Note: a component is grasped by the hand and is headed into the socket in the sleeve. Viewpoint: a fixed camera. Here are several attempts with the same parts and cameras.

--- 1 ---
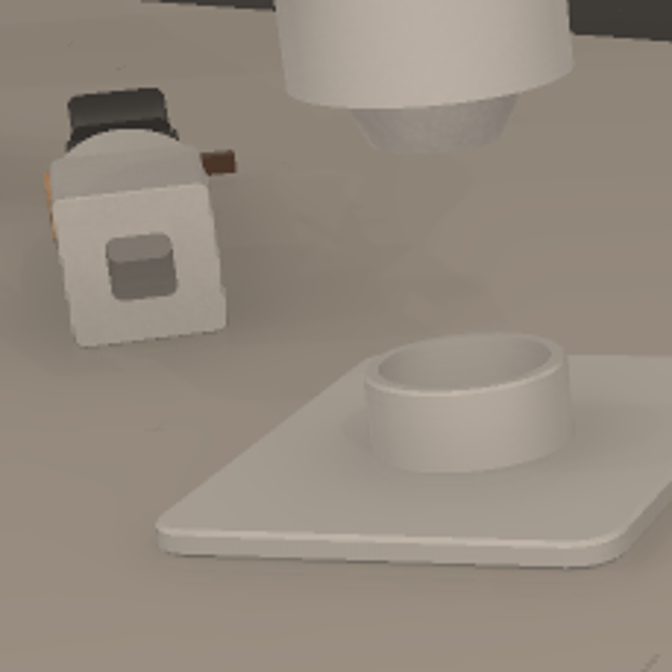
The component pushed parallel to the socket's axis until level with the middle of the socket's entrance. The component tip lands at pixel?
(464, 361)
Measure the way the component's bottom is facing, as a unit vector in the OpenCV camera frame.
[0.05, 0.92, 0.40]

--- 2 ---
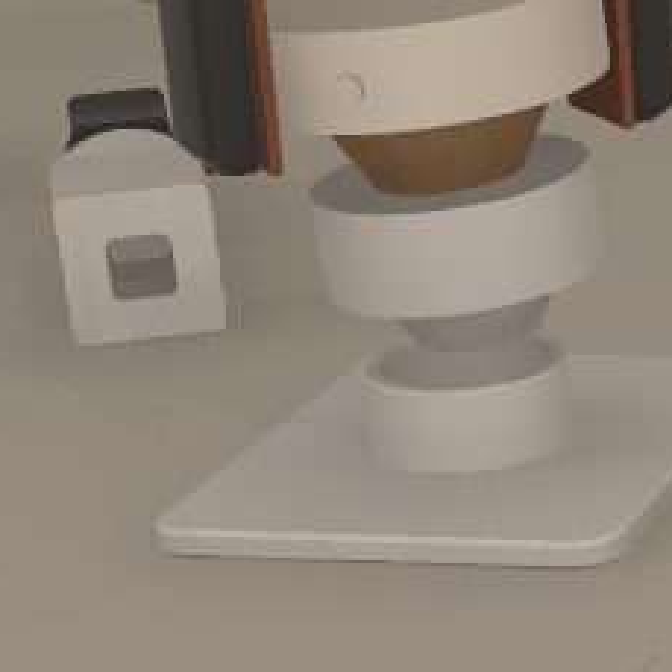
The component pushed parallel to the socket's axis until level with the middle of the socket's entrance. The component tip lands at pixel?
(481, 357)
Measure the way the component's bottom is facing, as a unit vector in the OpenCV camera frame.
[0.11, 0.90, 0.43]

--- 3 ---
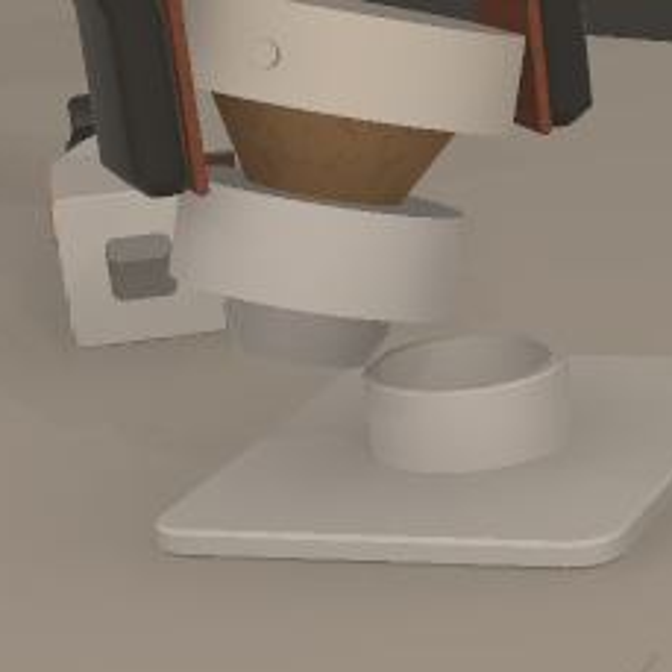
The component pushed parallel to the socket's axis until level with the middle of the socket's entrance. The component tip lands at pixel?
(304, 373)
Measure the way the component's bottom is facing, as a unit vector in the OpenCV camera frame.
[-0.18, 0.96, 0.22]

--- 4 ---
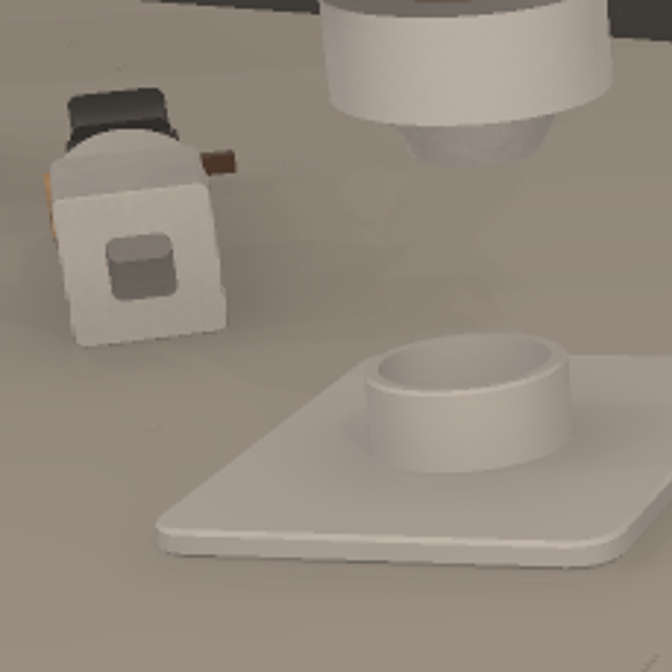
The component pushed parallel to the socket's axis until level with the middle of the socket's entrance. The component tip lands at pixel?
(500, 347)
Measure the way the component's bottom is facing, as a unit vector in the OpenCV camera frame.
[0.03, 0.90, 0.43]
